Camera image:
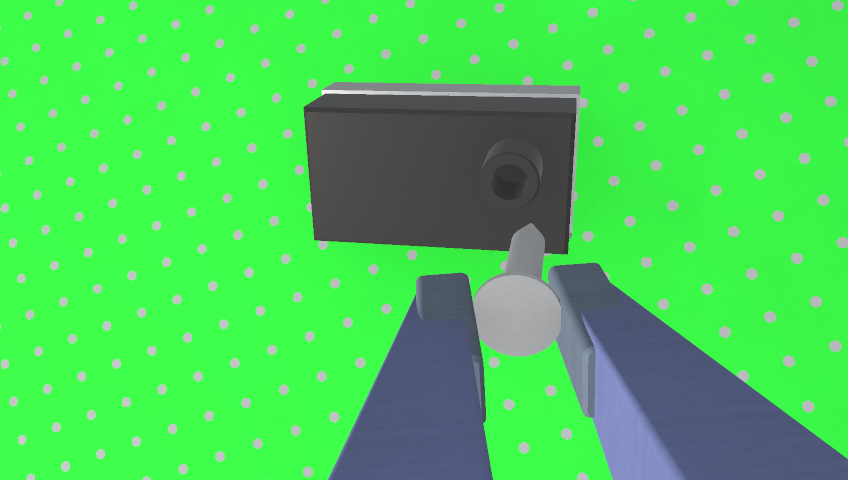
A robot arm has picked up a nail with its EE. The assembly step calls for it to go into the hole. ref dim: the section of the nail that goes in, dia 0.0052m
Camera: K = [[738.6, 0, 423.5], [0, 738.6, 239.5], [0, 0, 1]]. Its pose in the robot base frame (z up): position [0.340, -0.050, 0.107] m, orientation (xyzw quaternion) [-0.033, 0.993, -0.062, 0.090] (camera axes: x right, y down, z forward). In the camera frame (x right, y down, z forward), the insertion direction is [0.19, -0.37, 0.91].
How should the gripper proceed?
Move the nail 5.4 mm left. Then guide it straight in.
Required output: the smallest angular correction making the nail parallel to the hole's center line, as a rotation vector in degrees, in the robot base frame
[0, 0, 0]
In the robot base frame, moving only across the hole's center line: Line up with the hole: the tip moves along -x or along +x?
+x
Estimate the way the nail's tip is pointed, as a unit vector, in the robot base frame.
[0.00, -0.49, -0.87]
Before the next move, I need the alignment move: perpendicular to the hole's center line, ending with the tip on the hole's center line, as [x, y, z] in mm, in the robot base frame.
[5.4, -0.8, 0.5]
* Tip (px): (531, 225)
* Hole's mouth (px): (508, 182)
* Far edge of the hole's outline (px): (505, 199)
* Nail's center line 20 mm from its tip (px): (522, 275)
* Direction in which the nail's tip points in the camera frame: [0.19, -0.37, 0.91]
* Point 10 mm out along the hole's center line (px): (504, 199)
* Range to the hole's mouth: 14.3 cm
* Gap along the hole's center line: 20.1 mm
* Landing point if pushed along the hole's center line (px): (537, 188)
